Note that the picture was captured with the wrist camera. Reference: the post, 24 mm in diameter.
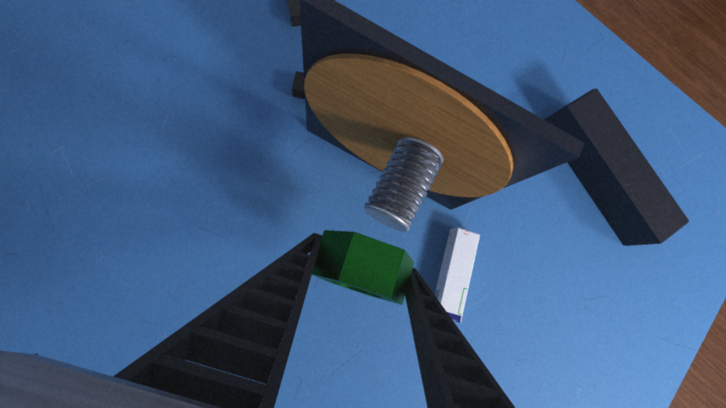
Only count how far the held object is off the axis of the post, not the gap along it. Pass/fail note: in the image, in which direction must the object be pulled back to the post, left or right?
Right
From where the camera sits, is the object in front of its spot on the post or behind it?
behind
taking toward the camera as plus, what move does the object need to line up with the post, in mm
+4.3 mm
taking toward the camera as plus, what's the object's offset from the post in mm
-4.3 mm
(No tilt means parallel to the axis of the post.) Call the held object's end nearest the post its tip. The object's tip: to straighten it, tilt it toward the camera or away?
Toward, by 3.1°.
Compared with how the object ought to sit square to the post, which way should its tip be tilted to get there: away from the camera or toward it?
Toward it
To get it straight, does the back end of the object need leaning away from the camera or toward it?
Away from the camera
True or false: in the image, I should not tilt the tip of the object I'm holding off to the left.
True
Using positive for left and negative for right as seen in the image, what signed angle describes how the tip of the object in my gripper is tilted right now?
9.7°
